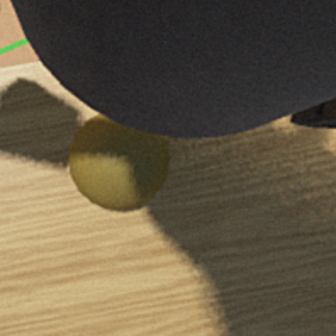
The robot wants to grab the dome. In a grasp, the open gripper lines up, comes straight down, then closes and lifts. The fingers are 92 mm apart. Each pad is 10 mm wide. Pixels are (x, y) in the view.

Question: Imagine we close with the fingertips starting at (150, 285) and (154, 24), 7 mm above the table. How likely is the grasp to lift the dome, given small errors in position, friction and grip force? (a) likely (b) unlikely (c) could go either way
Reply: c
